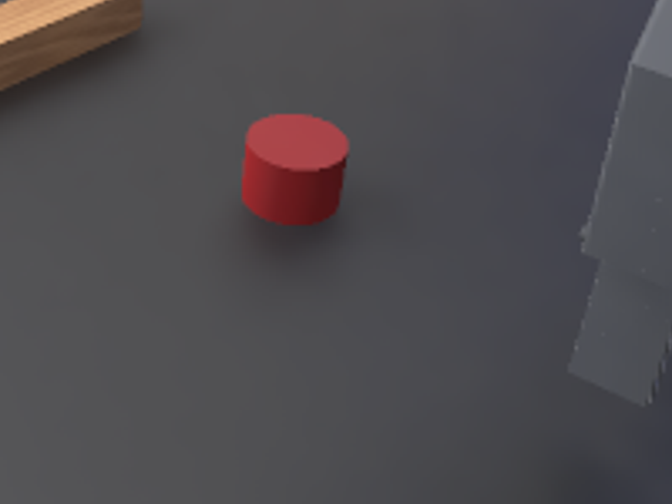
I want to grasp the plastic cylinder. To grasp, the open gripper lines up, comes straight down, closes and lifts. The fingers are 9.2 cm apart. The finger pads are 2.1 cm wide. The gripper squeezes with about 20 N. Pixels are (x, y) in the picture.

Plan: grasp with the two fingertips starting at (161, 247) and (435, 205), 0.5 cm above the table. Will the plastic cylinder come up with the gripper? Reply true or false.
false
